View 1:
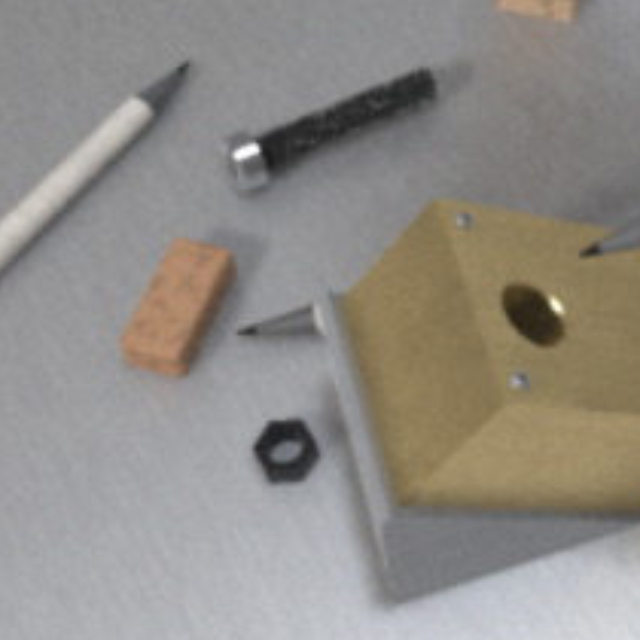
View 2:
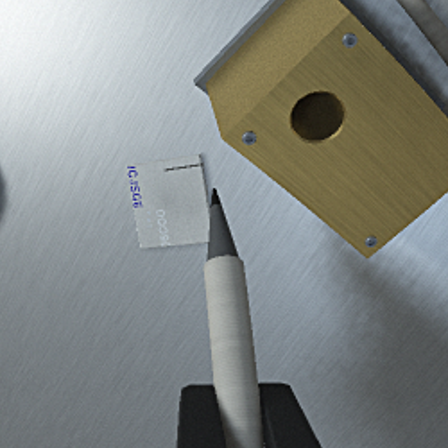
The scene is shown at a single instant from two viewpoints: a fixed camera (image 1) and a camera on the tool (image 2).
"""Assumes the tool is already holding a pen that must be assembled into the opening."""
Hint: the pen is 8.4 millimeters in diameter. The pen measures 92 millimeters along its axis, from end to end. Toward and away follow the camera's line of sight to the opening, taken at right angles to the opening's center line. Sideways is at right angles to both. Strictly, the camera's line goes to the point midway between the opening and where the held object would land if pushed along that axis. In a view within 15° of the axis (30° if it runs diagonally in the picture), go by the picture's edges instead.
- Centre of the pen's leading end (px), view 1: x=580, y=255
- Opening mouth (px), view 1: x=534, y=313
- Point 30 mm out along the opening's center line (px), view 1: x=622, y=227
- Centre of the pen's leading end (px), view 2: x=214, y=189
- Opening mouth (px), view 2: x=318, y=117
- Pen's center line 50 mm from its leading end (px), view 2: x=238, y=411
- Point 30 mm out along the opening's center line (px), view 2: x=349, y=174
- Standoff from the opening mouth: 42 mm
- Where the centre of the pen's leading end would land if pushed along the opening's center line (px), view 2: x=193, y=105
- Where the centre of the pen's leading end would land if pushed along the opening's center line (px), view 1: x=446, y=387
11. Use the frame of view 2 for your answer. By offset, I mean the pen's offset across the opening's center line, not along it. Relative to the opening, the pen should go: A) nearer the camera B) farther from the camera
B
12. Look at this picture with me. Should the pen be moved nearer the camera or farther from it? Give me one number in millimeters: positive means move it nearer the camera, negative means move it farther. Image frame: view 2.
-18 mm
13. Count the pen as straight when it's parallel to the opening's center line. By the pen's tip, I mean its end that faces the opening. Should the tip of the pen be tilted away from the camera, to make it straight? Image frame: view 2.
Yes
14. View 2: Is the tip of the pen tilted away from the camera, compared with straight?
No
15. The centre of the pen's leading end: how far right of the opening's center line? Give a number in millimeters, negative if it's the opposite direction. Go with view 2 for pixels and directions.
-31
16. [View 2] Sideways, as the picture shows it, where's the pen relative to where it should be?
Too far left
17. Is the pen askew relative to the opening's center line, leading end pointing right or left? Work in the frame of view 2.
Right
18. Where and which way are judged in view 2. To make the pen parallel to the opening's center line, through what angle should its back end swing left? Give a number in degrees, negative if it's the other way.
-8
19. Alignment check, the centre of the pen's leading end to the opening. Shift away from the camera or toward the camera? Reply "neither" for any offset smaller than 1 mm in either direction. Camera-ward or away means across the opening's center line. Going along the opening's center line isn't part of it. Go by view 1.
Away
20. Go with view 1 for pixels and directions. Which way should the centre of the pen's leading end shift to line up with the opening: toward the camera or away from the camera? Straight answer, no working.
Away
